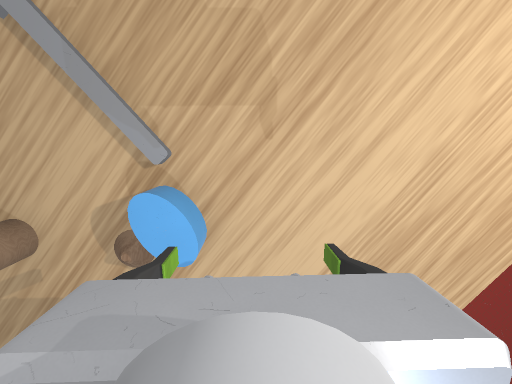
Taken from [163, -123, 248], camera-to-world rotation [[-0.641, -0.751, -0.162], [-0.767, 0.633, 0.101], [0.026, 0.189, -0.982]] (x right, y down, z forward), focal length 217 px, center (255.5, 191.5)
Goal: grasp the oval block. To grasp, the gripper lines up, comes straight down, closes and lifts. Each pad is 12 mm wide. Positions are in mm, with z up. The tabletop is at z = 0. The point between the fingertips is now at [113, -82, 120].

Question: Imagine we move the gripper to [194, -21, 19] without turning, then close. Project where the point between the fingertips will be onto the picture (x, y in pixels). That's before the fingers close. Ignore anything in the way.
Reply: [157, 189]

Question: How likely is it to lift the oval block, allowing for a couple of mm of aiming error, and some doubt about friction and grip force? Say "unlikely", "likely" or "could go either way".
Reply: unlikely

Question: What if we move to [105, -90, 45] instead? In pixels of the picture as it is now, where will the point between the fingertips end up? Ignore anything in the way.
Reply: [263, 218]

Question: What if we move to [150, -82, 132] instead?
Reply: [209, 216]

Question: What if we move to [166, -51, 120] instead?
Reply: [156, 223]

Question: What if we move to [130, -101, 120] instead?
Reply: [258, 215]

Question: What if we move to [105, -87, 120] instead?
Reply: [266, 257]

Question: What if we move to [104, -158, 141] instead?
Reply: [377, 195]

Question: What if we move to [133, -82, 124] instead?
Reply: [230, 233]
